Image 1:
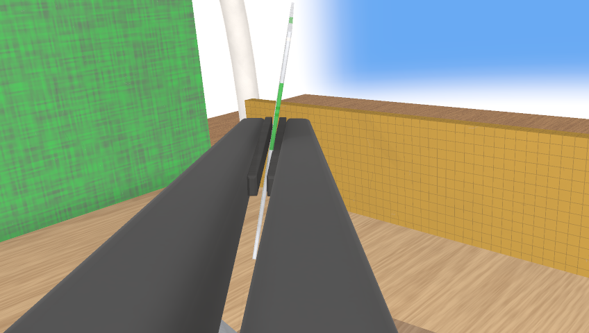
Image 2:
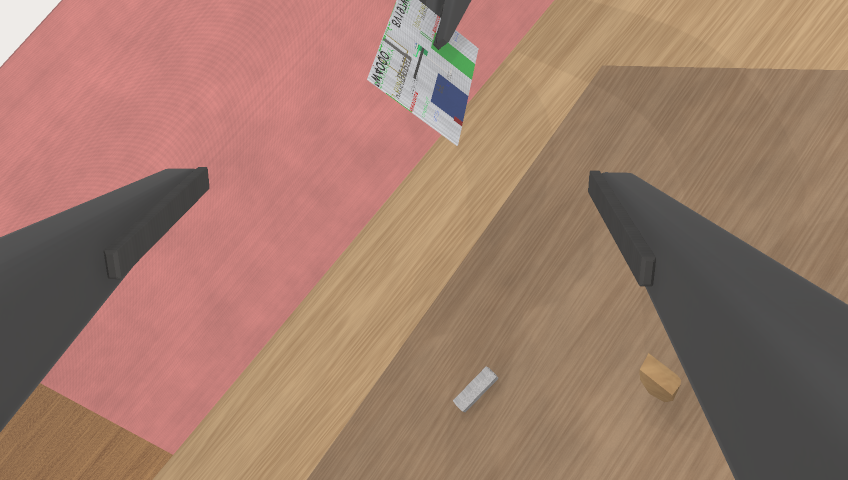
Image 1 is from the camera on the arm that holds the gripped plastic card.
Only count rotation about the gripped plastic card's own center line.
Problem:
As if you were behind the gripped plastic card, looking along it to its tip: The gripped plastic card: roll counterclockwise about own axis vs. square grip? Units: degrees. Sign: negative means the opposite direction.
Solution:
-9
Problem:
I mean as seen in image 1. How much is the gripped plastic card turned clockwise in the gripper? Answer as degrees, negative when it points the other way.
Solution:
+9
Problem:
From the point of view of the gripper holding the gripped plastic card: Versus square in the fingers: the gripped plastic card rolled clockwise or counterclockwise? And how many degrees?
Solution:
clockwise, 9 degrees
